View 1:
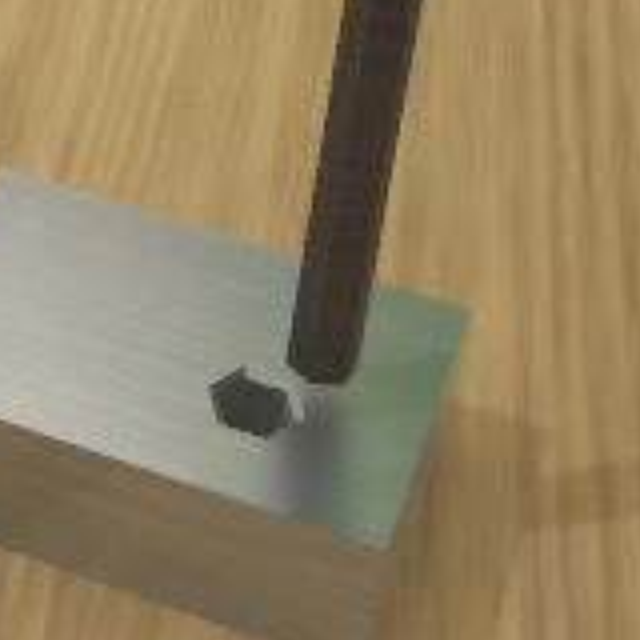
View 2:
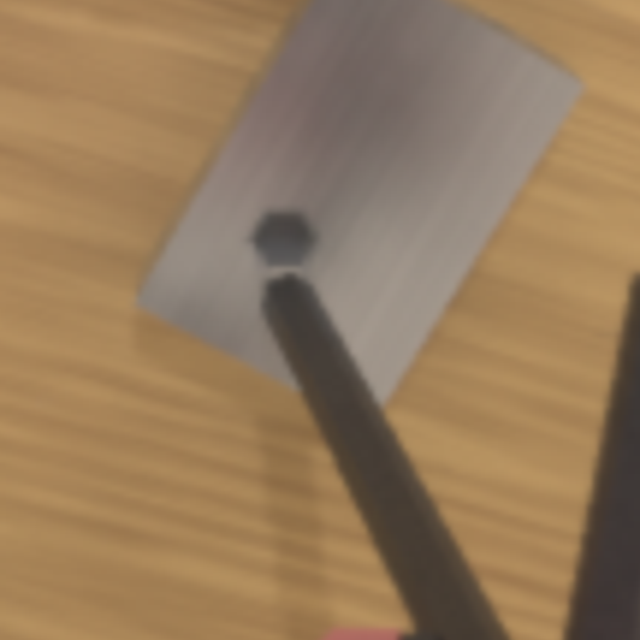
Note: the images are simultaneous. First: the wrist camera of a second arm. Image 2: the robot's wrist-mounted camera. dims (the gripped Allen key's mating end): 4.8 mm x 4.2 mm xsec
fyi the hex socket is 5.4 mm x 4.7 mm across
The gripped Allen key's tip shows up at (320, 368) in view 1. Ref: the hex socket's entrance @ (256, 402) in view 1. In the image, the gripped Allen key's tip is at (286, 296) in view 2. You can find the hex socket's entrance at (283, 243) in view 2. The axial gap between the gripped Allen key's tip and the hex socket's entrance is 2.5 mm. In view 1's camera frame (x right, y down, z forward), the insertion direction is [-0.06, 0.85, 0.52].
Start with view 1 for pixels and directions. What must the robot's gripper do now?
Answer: Swing the gripped Allen key's rear end 9.3° to the near side, pivoting on its tip. Twist it 23.3° clockwise, as seen from its rear end. Shift the gripped Allen key 4 mm left and 2 mm to the near side. Then push it straight in.
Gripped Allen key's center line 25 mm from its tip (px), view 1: (379, 26)
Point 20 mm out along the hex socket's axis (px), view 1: (291, 163)
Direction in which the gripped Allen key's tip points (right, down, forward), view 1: [-0.10, 0.92, 0.38]
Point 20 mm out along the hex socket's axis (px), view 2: (287, 307)
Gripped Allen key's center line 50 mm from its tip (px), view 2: (418, 550)
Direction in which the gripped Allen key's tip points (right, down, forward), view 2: [-0.27, -0.49, 0.83]
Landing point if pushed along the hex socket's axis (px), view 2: (285, 288)
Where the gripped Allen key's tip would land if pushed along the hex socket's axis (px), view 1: (316, 396)

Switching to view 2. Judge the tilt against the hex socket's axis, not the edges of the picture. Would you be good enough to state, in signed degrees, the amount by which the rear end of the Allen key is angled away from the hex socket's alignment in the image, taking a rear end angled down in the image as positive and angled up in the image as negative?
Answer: +3.7°

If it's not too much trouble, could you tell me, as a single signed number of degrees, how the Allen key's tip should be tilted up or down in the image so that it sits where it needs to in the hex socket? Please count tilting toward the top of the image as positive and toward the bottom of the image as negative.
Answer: -3.7°
